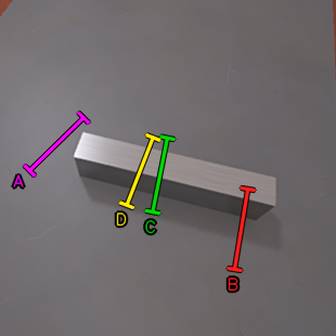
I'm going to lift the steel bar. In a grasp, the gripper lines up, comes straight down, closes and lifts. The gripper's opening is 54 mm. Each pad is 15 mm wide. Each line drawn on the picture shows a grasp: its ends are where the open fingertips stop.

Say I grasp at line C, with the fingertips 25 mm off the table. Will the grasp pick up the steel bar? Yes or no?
Yes
